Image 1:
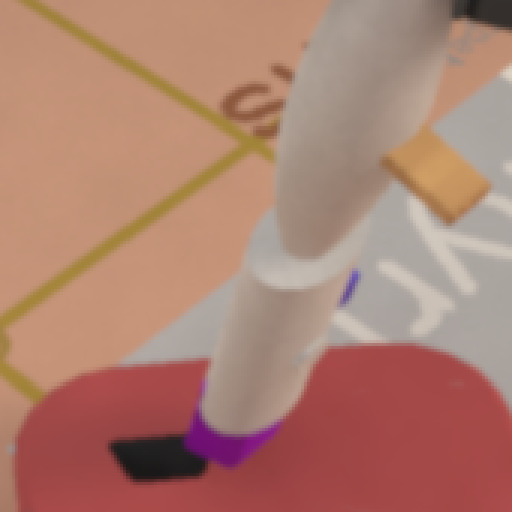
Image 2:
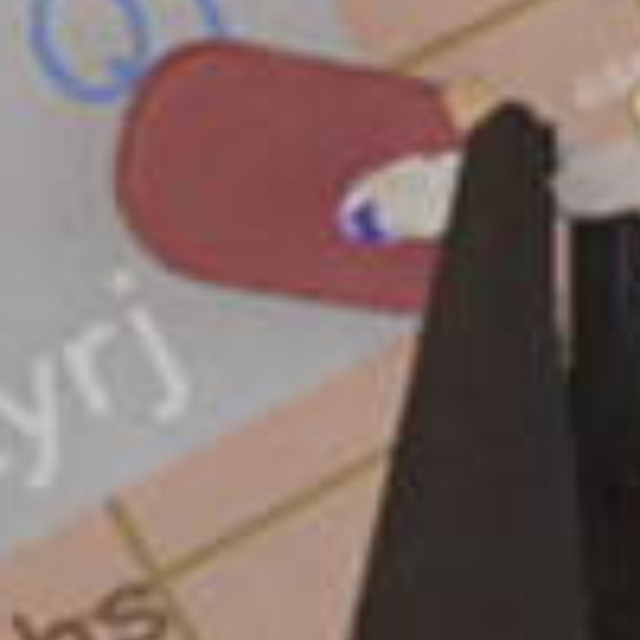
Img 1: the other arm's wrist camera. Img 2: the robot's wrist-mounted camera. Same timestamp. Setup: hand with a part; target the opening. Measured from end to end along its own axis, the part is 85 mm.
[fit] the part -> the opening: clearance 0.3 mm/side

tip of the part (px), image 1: (236, 433)
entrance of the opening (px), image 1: (164, 457)
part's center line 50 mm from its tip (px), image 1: (374, 61)
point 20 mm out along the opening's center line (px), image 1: (168, 292)
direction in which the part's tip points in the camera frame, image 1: [-0.10, 0.37, 0.92]
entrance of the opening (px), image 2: (410, 211)
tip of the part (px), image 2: (365, 206)
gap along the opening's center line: 2 mm
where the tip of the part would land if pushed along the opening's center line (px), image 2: (358, 201)
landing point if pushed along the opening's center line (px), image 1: (235, 452)
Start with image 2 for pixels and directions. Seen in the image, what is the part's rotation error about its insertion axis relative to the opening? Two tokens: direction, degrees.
anticlockwise 37.2
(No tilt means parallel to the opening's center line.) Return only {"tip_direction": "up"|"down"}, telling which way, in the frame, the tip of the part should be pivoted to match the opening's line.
{"tip_direction": "up"}
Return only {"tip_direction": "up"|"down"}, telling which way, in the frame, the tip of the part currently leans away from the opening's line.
{"tip_direction": "down"}
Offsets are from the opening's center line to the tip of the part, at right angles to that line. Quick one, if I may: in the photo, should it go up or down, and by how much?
Down, 2 mm
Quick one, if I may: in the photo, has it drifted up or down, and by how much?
Up, 2 mm
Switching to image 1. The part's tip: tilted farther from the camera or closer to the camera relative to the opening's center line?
farther
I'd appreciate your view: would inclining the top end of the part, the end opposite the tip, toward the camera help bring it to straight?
No
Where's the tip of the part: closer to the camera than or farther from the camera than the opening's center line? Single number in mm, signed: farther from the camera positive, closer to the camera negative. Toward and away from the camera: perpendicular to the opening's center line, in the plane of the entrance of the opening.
+1
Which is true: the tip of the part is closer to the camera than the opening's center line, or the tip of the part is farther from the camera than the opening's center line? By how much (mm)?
farther, 1 mm
